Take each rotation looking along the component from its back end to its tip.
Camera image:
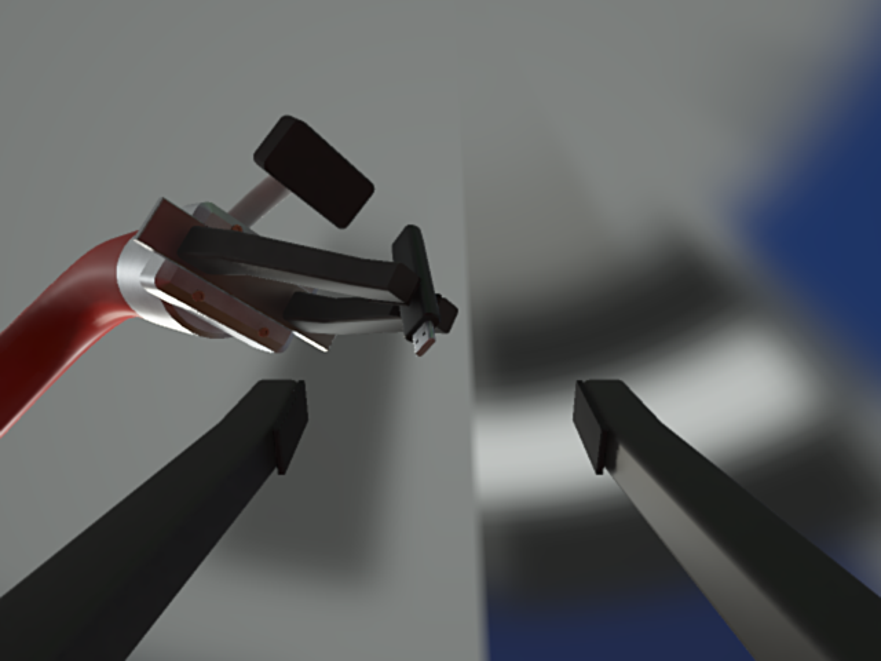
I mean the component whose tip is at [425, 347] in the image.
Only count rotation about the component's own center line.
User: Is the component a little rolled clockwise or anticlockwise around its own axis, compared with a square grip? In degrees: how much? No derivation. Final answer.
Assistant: clockwise, 16°

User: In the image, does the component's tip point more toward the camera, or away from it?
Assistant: toward
